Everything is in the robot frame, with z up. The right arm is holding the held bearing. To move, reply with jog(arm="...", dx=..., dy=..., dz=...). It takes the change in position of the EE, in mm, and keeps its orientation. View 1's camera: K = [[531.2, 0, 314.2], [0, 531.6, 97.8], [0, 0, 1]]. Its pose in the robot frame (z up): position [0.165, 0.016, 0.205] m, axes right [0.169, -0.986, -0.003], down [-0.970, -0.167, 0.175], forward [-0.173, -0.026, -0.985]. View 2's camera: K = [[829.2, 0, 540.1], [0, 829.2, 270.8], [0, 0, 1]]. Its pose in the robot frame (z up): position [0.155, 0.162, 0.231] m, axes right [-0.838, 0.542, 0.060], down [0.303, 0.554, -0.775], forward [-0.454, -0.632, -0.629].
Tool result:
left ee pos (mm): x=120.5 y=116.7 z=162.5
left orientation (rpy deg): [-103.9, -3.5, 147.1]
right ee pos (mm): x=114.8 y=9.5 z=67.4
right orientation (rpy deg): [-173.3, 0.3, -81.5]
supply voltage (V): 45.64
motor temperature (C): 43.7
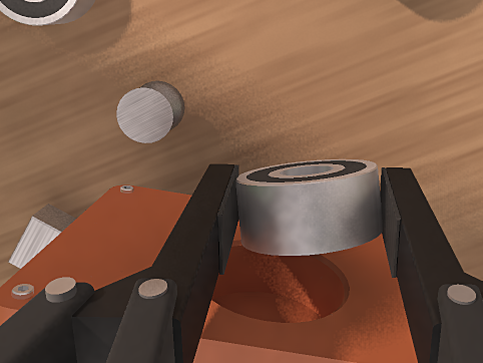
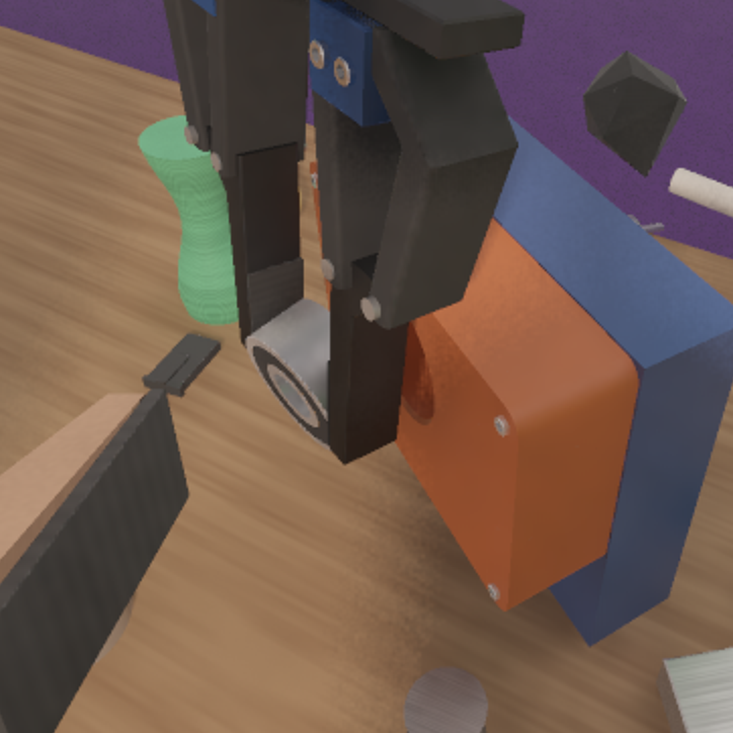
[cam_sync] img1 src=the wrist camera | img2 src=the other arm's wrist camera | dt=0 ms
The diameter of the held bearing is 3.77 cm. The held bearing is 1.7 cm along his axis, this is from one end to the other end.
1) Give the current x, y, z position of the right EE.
x=114.8 y=9.5 z=67.4

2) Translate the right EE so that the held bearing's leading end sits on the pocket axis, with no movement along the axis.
jog(arm="right", dx=0.0, dy=8.5, dz=3.3)

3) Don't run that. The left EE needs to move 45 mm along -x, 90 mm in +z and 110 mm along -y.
jog(arm="left", dx=-45.0, dy=-110.0, dz=90.0)
